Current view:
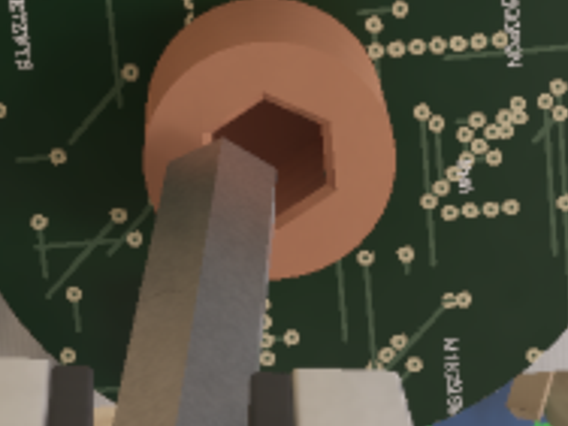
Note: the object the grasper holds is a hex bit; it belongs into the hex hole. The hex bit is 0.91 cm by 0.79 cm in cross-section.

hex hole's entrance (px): [269, 161]
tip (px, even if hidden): [221, 190]
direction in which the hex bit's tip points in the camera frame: [0.12, -0.34, 0.93]
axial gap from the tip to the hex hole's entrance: 3 mm
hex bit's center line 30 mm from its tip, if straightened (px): [226, 370]
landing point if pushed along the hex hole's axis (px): [221, 174]
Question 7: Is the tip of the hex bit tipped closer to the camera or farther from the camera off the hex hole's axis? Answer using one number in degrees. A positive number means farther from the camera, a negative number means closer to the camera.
-6.0
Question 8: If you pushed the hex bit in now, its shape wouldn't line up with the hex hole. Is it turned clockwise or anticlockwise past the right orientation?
It's turned clockwise past it.
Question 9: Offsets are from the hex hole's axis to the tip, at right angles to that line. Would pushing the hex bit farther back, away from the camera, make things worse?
Yes
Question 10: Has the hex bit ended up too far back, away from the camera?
Yes
